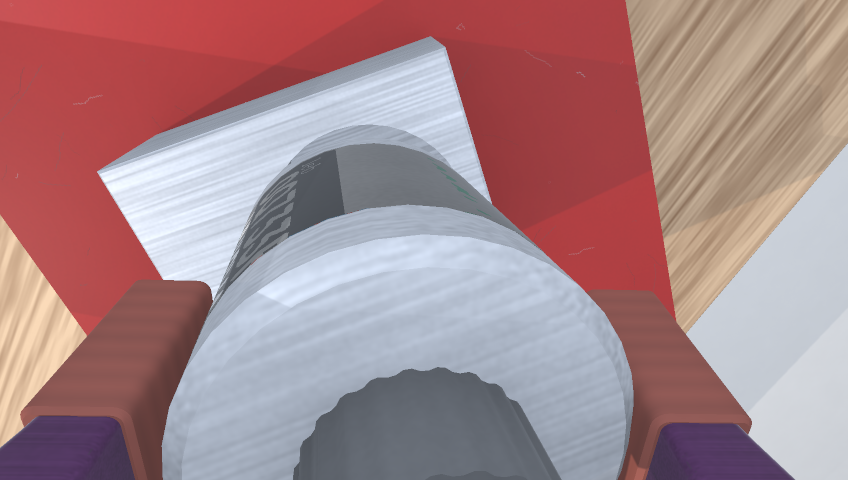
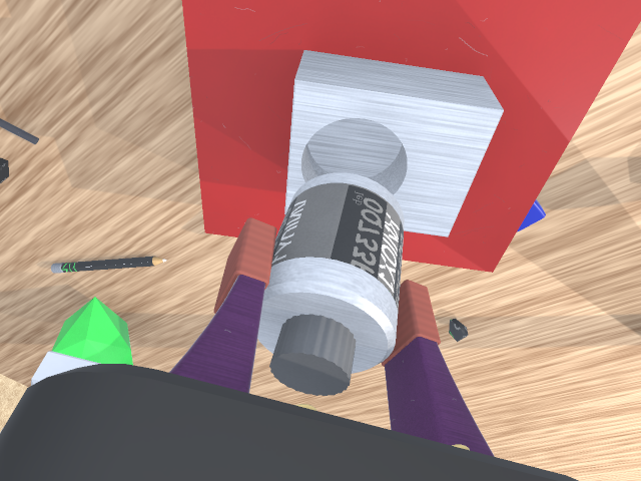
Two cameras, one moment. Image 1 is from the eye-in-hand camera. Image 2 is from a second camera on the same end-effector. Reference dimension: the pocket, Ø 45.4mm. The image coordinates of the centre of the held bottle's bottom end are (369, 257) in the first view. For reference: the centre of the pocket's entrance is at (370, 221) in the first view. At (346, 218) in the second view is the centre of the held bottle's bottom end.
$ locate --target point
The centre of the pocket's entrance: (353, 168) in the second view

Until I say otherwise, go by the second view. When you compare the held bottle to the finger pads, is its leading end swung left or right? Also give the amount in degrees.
Right, 8.3°
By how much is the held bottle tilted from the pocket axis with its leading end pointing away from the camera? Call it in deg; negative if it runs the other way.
-1.4
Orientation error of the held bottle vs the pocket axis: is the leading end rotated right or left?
Right
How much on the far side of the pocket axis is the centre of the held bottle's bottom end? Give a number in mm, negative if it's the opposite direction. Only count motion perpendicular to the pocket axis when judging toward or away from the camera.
4
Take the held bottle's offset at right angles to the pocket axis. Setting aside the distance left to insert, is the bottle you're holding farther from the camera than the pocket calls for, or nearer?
Farther
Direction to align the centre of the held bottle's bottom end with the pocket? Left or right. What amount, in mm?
Right, 2 mm
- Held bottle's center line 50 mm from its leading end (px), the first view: (411, 443)
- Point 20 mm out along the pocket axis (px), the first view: (369, 258)
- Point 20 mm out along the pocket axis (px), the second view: (353, 195)
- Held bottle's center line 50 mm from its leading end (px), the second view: (320, 325)
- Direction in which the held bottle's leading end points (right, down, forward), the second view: [0.20, -0.67, 0.71]
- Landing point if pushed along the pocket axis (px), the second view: (348, 176)
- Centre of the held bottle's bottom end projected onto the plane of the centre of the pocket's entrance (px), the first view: (371, 202)
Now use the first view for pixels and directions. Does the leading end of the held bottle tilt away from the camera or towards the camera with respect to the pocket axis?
Away
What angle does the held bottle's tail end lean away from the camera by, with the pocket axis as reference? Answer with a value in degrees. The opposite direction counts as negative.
-4.8
